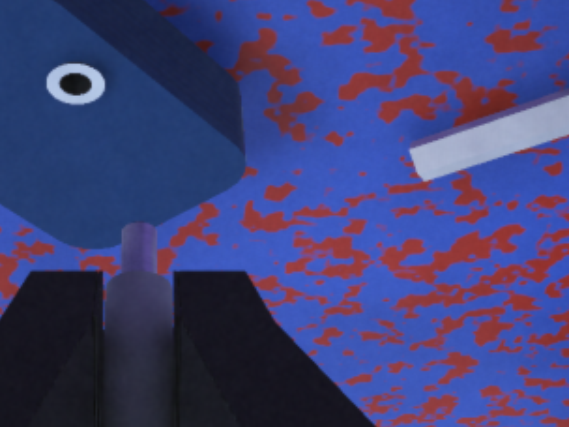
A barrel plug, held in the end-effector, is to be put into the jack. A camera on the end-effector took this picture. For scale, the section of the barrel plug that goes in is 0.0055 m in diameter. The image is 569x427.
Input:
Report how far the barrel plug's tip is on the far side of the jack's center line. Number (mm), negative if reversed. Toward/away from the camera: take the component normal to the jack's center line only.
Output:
-4.7

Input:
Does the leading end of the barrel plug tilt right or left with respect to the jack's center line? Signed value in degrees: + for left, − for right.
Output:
0

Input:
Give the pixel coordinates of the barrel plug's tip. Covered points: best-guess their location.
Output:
[139, 228]

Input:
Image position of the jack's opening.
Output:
[75, 84]

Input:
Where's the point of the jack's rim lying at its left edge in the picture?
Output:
[59, 83]

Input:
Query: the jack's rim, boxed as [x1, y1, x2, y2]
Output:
[59, 72, 92, 95]

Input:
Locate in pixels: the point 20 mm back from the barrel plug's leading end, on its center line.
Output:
[138, 343]

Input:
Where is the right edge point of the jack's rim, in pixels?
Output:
[92, 84]

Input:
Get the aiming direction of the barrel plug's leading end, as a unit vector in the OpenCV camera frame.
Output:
[0.00, -0.74, 0.67]

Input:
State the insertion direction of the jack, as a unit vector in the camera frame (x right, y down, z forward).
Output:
[0.00, -0.74, 0.67]

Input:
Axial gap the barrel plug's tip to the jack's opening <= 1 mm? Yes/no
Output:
no

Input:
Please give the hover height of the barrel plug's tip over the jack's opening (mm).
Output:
34.8

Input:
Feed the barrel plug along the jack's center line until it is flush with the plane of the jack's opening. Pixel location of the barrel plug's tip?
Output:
[141, 68]
